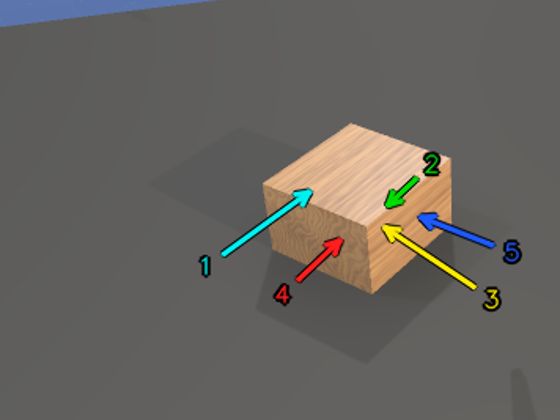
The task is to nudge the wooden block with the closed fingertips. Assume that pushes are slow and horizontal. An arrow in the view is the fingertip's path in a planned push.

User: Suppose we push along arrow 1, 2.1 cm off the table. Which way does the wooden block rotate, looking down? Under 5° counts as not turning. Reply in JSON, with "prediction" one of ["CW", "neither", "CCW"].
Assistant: {"prediction": "CW"}
